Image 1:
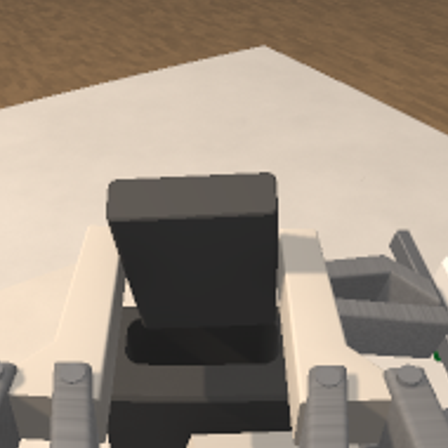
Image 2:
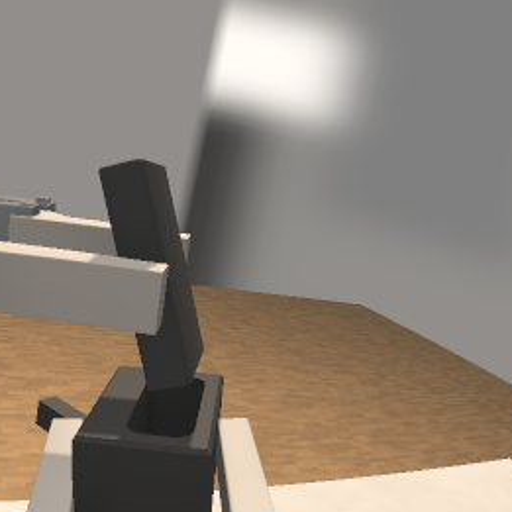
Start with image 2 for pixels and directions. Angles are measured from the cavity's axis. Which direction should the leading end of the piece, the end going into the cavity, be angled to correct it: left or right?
left
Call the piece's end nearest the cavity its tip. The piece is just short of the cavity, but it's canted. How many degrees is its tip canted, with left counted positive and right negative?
-15°
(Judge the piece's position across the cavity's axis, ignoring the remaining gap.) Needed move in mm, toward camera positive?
-2.1 mm
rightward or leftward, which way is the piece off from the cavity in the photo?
rightward
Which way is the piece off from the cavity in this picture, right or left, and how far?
Right, 2.0 mm
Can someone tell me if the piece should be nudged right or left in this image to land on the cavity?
It should be nudged left.
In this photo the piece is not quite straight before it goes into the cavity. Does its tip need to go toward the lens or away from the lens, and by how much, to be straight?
Away from the lens, 6°
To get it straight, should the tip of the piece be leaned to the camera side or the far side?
Lean it 6° to the far side.
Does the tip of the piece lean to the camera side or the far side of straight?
It leans to the camera side, by 6°.
